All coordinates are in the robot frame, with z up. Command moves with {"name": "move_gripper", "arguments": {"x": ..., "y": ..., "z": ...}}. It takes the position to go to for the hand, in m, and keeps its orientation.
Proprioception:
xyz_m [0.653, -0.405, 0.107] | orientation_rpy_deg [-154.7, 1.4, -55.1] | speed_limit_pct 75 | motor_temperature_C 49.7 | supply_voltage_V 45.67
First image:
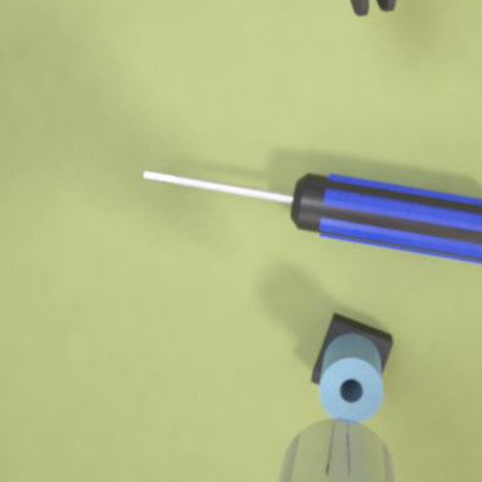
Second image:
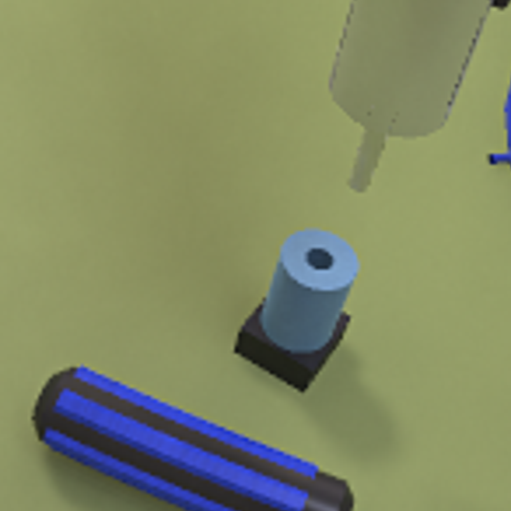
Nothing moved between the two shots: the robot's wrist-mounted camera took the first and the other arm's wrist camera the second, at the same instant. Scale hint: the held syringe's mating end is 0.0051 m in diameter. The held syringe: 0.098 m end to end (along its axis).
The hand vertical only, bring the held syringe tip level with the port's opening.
{"name": "move_gripper", "arguments": {"x": 0.653, "y": -0.405, "z": 0.082}}

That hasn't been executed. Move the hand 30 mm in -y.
{"name": "move_gripper", "arguments": {"x": 0.653, "y": -0.435, "z": 0.107}}

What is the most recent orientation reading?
[-154.7, 1.4, -55.1]
